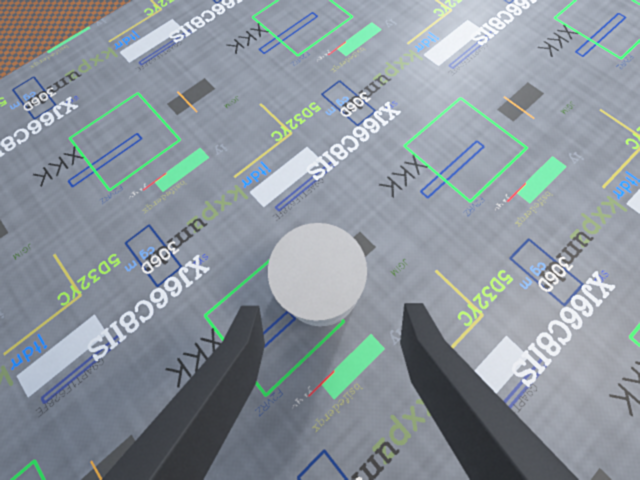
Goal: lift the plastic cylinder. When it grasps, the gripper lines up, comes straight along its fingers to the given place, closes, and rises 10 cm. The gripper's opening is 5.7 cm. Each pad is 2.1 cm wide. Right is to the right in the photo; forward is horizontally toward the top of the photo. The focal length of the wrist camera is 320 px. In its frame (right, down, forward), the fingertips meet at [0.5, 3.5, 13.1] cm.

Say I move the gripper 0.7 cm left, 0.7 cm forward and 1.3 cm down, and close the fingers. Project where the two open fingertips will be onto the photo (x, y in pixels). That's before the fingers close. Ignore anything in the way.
[254, 311] and [378, 309]

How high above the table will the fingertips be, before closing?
4.5 cm

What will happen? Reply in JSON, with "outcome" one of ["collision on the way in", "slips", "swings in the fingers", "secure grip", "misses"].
{"outcome": "slips"}

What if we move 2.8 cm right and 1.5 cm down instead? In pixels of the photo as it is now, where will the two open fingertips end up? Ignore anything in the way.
[331, 327] and [458, 326]

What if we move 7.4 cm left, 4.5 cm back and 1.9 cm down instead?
[96, 435] and [226, 435]

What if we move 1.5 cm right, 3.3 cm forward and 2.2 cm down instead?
[305, 262] and [418, 259]

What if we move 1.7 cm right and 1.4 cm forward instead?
[304, 292] and [440, 290]

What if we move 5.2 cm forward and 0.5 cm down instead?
[270, 213] and [391, 210]
